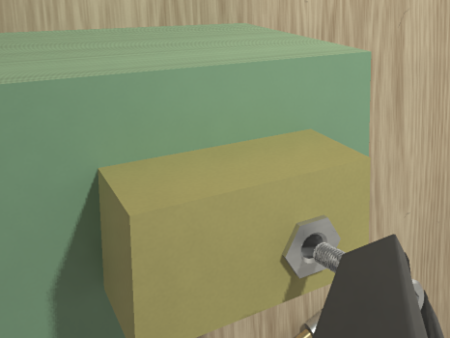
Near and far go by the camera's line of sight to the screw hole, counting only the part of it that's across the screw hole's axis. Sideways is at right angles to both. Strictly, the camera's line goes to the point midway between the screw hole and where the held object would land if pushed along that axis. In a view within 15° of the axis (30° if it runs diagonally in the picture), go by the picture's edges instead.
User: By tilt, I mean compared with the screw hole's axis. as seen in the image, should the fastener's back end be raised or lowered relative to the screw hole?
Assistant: it should be lowered.
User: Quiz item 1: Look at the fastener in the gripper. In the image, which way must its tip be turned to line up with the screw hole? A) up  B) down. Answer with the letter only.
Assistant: A
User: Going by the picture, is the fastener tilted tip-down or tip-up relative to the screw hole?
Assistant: tip-down
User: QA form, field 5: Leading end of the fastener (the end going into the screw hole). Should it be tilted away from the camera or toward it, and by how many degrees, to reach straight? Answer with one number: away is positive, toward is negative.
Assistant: -7°
